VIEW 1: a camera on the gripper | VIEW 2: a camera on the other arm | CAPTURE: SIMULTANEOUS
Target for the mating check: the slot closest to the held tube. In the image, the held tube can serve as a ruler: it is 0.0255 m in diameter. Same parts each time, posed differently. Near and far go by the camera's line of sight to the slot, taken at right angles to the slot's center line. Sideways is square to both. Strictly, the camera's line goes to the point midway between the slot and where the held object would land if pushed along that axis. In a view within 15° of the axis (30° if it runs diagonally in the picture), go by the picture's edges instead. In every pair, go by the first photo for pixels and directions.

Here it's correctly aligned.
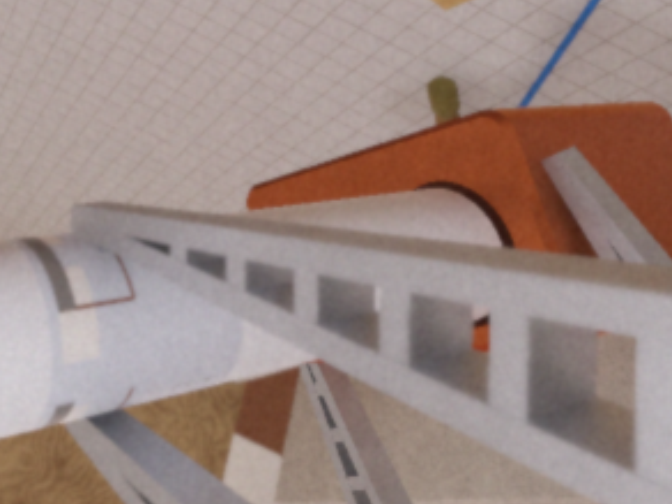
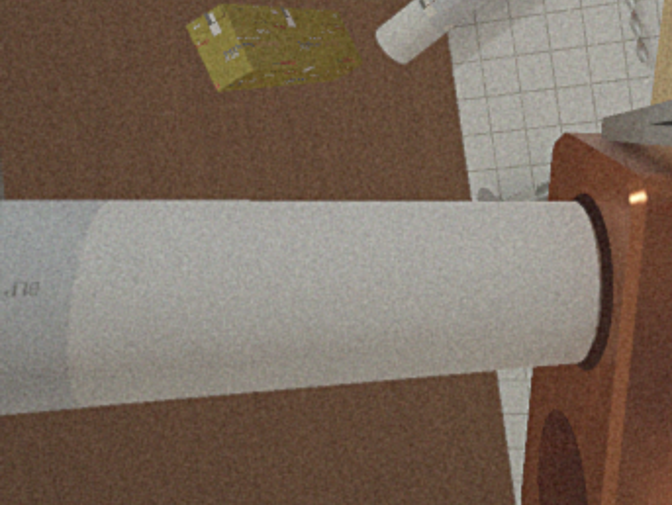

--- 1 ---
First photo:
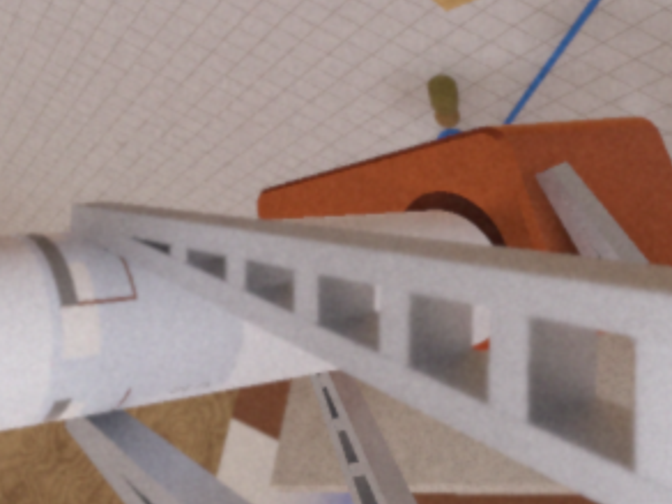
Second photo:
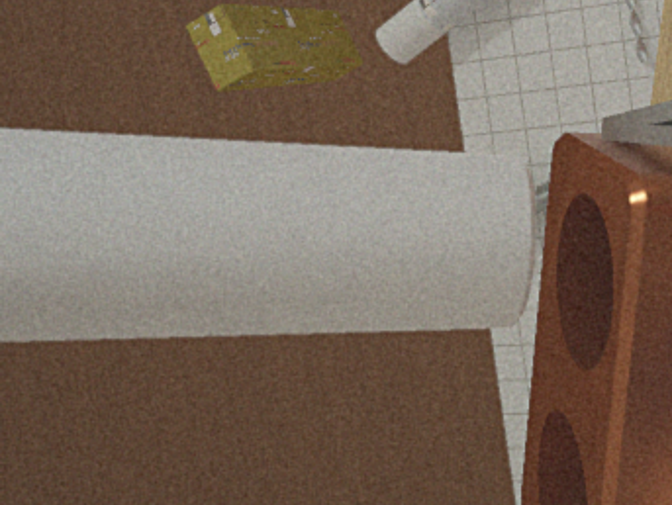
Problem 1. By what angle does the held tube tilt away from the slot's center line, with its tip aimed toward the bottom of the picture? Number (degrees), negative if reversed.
3
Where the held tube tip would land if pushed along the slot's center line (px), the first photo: [486, 269]
